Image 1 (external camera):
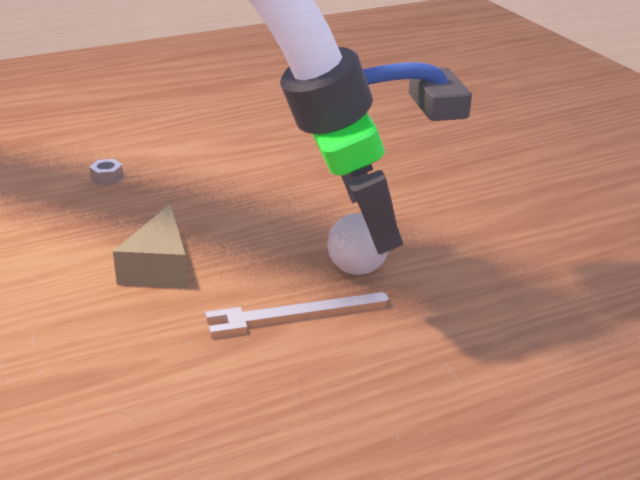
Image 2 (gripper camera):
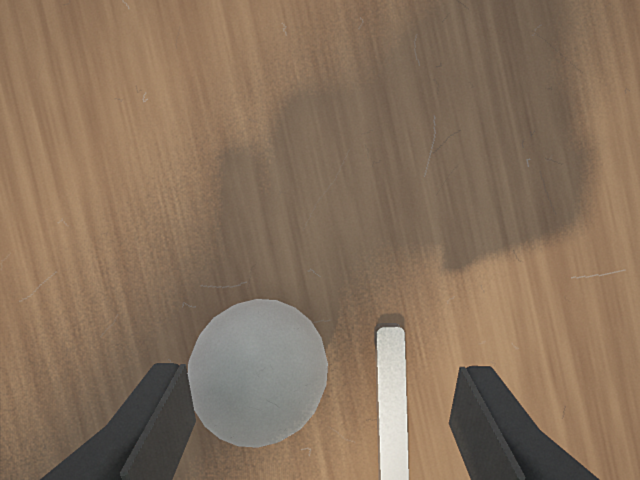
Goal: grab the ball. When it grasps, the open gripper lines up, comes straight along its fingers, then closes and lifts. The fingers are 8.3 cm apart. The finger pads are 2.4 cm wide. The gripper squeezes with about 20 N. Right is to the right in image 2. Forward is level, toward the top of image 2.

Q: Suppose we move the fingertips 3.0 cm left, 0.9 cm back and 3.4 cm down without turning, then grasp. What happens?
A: It's held firmly, and lifts cleanly.
